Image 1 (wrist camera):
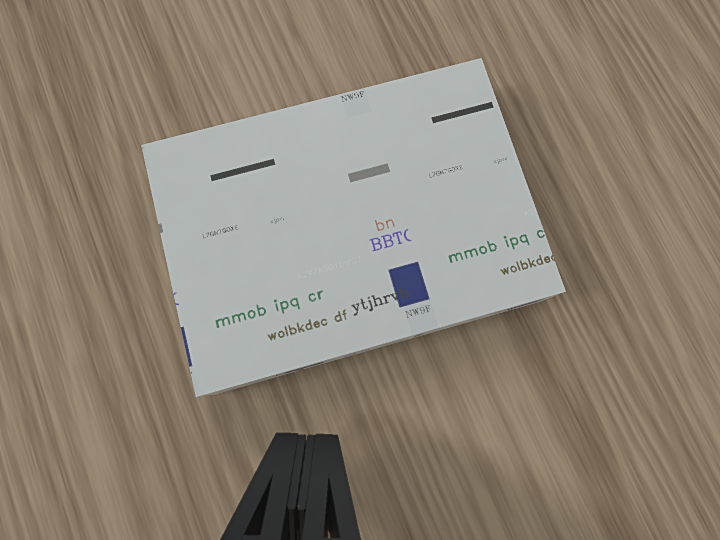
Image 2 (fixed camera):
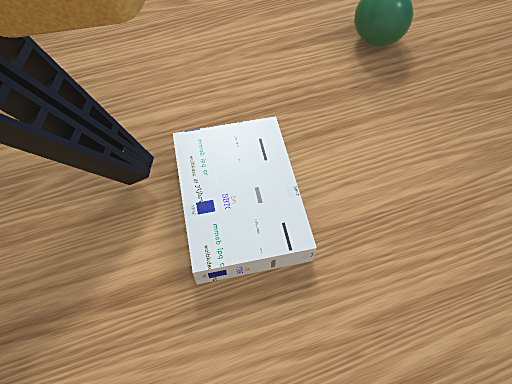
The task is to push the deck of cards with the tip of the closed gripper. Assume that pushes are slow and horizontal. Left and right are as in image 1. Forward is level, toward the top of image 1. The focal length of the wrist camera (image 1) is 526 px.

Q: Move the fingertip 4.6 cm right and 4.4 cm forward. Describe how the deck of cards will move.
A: It slides, and turns counterclockwise by about 20° (seen from above).

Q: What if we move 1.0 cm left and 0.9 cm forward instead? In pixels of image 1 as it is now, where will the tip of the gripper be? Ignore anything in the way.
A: (260, 417)
